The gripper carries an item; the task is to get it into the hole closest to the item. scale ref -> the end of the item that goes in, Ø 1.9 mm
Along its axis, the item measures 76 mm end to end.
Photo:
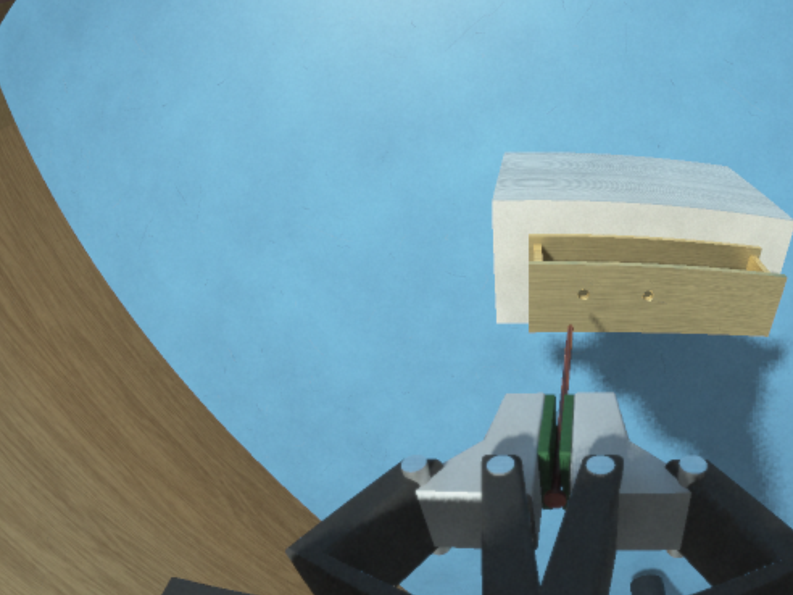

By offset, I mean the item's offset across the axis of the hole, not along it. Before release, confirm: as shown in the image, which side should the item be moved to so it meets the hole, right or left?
Right

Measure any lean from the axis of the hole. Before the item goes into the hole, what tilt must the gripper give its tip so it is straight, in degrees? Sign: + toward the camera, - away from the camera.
+9°

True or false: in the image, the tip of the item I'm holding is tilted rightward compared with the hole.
True

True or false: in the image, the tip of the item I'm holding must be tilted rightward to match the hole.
False

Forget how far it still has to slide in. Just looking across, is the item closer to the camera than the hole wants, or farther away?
closer

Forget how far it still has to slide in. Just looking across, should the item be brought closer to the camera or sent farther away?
farther away
